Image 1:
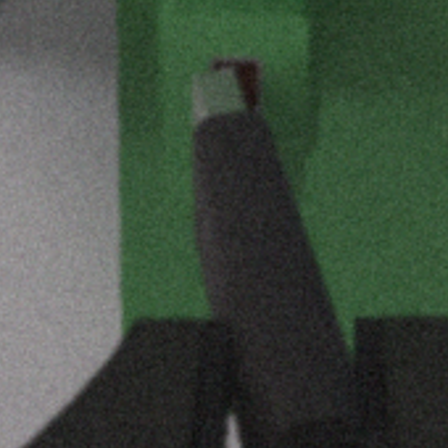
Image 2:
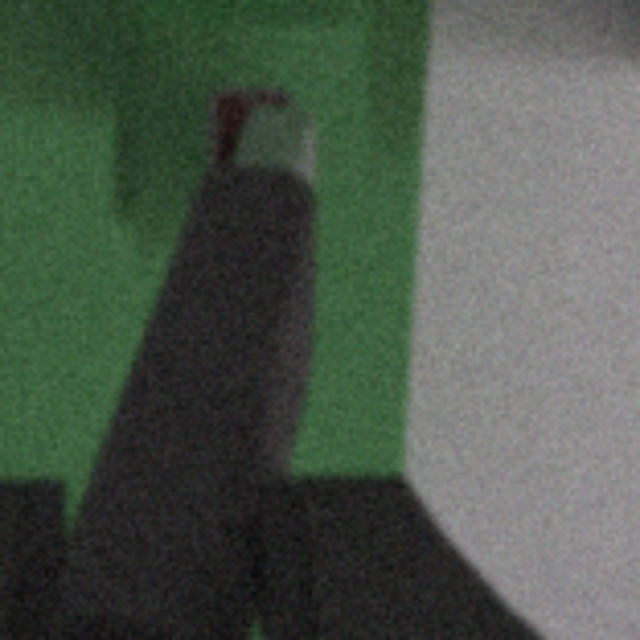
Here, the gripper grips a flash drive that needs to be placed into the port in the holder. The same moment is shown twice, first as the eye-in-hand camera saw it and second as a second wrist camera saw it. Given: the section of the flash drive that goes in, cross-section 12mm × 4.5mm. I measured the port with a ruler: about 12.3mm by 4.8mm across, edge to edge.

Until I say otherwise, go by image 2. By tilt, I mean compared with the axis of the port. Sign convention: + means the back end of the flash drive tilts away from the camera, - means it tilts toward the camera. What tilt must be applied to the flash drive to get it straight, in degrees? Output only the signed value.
+2.2
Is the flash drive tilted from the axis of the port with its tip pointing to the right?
yes
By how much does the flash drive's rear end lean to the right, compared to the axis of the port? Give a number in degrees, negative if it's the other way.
-11.2
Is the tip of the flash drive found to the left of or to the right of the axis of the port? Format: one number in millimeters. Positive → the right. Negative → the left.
2.3
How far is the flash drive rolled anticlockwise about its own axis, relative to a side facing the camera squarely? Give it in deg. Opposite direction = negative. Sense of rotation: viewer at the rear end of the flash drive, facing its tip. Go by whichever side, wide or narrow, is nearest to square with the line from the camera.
13.8
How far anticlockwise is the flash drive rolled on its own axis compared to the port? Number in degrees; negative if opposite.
1.2
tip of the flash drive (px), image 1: [213, 120]
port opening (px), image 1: [235, 111]
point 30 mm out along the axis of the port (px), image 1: [221, 280]
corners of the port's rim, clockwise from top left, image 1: [213, 60], [258, 60], [256, 162], [213, 161]
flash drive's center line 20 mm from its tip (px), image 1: [243, 227]
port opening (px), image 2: [249, 174]
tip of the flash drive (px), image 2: [283, 184]
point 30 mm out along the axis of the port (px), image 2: [271, 439]
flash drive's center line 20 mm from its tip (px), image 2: [237, 342]
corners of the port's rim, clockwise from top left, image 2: [217, 94], [286, 95], [280, 252], [213, 251]
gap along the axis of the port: 1.7 mm
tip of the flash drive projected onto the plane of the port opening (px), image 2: [281, 172]
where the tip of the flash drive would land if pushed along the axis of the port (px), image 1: [214, 113]
